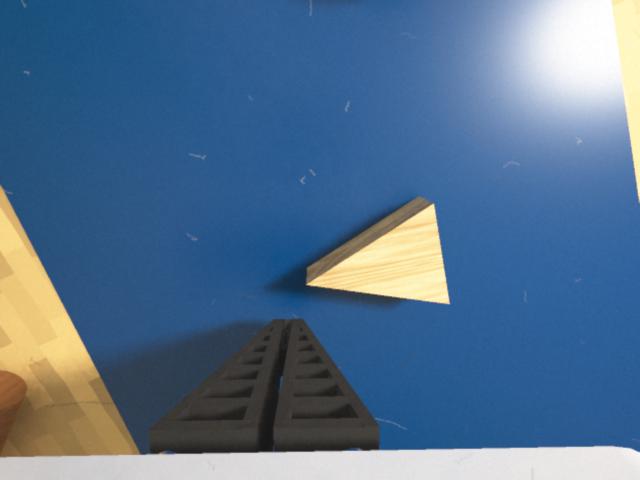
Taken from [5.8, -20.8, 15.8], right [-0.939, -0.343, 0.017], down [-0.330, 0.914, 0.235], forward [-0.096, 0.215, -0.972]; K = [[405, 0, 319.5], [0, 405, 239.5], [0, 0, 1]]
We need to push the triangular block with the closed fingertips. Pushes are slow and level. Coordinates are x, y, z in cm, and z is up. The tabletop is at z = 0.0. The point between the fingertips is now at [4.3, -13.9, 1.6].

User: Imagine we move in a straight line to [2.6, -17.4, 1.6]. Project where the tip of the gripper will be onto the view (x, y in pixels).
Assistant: [361, 262]

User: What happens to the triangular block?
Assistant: It slides, and turns clockwise by about 30° (seen from above).

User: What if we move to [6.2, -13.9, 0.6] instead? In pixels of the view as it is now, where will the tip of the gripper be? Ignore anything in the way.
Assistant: [244, 305]
